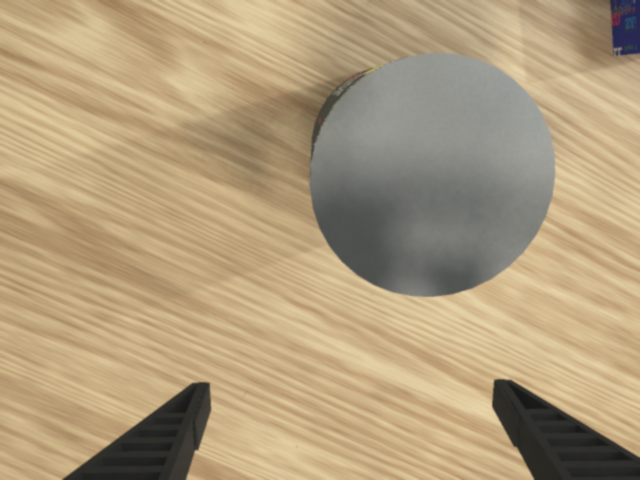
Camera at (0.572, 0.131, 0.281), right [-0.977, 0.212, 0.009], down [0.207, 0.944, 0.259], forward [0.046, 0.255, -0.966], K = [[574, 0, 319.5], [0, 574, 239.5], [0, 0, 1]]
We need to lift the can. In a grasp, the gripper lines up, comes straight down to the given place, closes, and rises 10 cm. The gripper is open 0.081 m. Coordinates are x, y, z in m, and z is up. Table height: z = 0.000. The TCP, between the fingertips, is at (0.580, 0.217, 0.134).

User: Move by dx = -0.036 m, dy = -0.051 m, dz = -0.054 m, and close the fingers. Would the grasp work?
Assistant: Yes

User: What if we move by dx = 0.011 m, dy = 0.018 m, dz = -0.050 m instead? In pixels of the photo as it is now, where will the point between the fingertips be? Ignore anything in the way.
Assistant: (325, 373)

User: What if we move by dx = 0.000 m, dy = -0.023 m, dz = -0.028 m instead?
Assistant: (332, 286)

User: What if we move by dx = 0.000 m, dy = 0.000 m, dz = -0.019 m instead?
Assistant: (348, 363)

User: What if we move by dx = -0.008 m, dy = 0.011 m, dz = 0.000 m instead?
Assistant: (385, 421)

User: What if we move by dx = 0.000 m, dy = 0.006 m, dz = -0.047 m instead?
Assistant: (347, 342)

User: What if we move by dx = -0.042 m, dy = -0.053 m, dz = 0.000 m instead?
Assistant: (471, 183)

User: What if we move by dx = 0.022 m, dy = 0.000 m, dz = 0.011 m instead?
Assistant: (276, 430)
